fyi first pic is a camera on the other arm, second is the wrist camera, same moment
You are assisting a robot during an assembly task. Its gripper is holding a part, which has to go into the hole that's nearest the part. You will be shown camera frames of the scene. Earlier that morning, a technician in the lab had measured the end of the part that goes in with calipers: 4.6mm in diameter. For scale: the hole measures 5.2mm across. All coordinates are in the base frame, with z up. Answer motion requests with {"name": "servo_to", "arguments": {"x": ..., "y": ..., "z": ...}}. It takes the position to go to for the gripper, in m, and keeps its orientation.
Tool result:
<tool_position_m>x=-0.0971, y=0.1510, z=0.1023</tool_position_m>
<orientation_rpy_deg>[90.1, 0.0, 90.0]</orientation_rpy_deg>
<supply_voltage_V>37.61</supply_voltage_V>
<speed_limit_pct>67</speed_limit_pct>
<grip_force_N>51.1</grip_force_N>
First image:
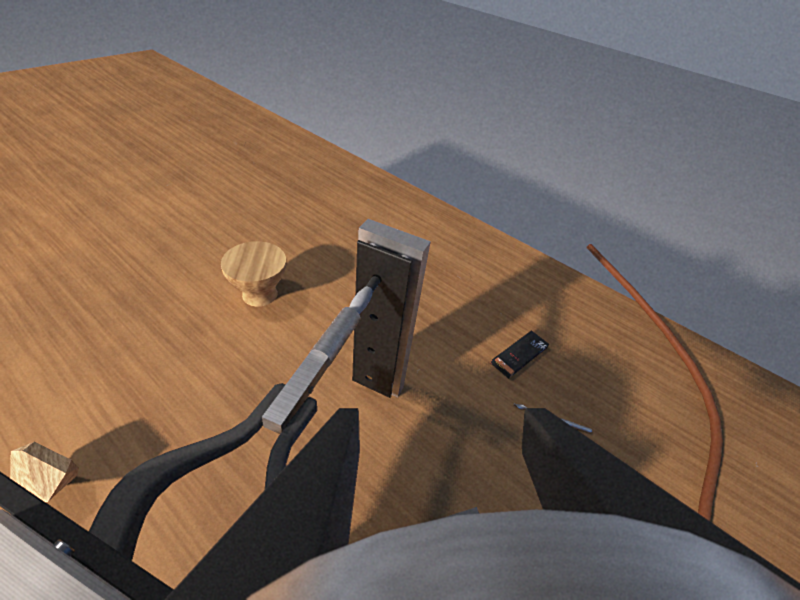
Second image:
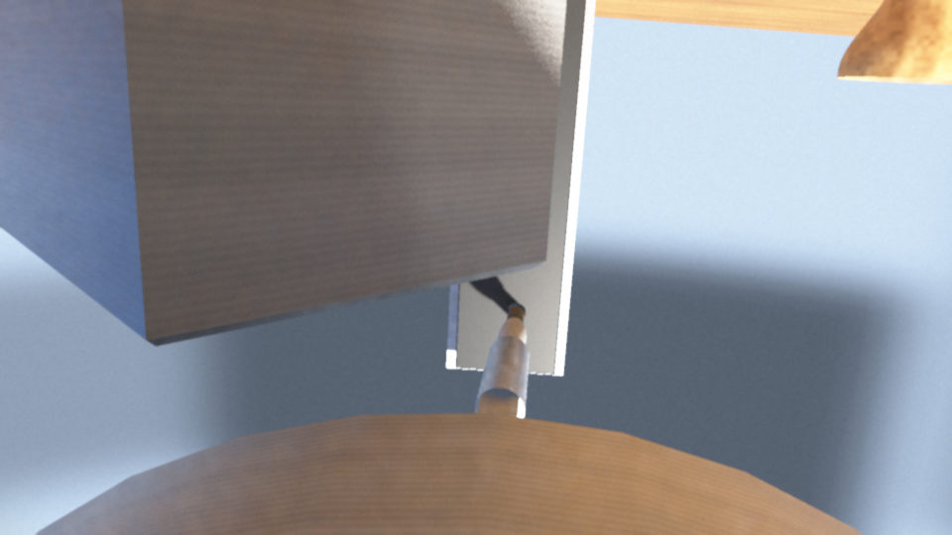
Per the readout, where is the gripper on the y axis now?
0.1510 m
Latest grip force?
51.1 N
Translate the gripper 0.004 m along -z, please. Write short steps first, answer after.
Now at x=-0.0971, y=0.1510, z=0.1023
Move by x=0.0000, y=0.0000, z=-0.0040
x: -0.0971 + 0.0000 = -0.0971
y: 0.1510 + 0.0000 = 0.1510
z: 0.1023 - 0.0040 = 0.0983
Answer: {"name": "servo_to", "arguments": {"x": -0.0971, "y": 0.1510, "z": 0.0983}}
